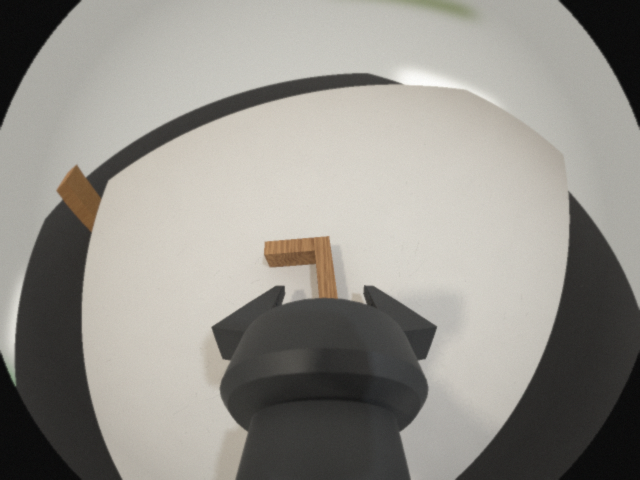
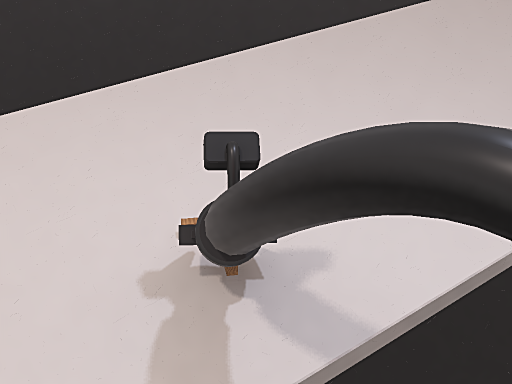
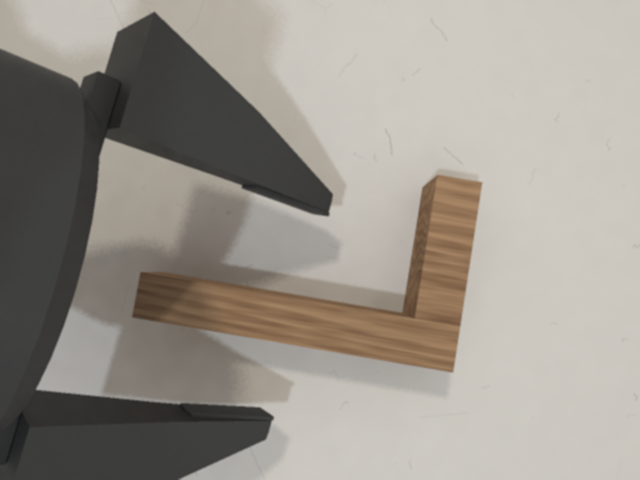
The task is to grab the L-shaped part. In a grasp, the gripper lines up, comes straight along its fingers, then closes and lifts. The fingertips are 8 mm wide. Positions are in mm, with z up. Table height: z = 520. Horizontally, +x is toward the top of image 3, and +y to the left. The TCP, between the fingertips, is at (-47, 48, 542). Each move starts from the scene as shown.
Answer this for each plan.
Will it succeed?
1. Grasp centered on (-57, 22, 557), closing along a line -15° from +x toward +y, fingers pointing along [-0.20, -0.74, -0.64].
No
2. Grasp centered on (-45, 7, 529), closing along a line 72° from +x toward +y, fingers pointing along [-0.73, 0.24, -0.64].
Yes
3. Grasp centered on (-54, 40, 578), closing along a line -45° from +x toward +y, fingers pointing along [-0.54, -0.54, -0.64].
No
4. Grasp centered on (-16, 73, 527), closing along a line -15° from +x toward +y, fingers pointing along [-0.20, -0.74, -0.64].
No
